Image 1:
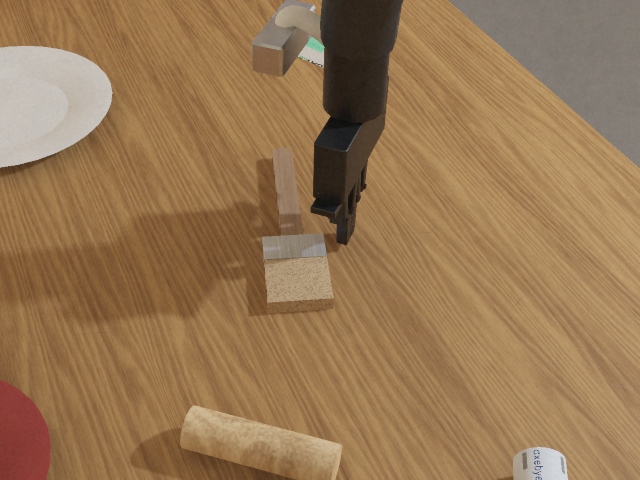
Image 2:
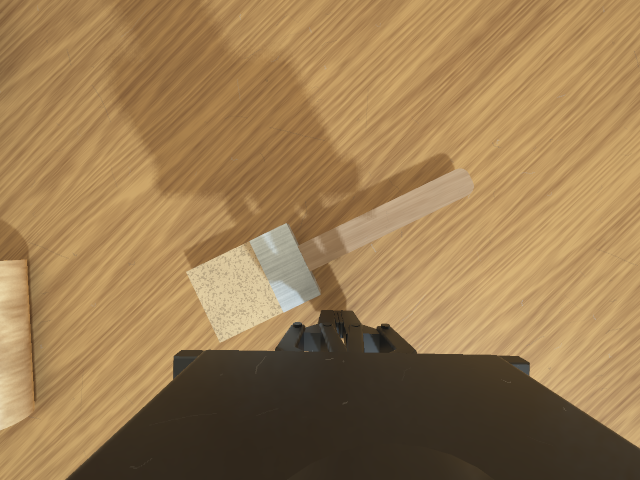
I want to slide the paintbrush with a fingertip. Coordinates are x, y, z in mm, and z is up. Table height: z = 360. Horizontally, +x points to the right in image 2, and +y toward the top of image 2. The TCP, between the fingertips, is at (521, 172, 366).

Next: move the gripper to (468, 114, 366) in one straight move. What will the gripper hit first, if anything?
Nothing

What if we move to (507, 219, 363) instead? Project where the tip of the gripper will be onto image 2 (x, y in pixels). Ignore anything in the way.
(315, 244)

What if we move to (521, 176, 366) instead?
(336, 310)

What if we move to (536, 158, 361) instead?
(358, 334)

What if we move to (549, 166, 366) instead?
(380, 325)
